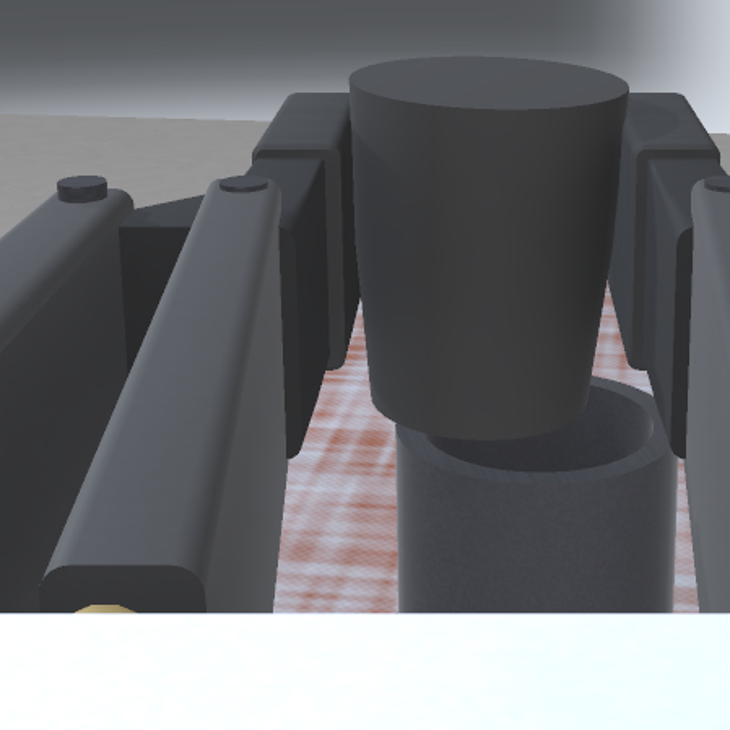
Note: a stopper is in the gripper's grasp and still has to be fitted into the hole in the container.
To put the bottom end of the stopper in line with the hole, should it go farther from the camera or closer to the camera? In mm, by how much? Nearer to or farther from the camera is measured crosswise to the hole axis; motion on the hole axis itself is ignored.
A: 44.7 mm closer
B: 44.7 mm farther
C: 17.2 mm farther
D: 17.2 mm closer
C

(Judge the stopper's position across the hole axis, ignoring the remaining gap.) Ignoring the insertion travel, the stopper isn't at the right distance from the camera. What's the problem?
It's too close to the camera.

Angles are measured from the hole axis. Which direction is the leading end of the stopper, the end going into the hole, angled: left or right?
left

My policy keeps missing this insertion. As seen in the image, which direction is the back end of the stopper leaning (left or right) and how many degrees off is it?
Right, 2 degrees

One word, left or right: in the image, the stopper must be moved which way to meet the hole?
right
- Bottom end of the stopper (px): x=478, y=395
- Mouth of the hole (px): x=537, y=422
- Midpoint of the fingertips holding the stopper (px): x=486, y=192
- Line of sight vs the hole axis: 67 deg
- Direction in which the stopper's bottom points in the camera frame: [-0.03, 0.97, 0.25]
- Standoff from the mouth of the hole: 10.9 mm
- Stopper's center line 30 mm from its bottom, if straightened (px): x=478, y=161
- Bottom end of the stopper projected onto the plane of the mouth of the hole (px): x=479, y=476
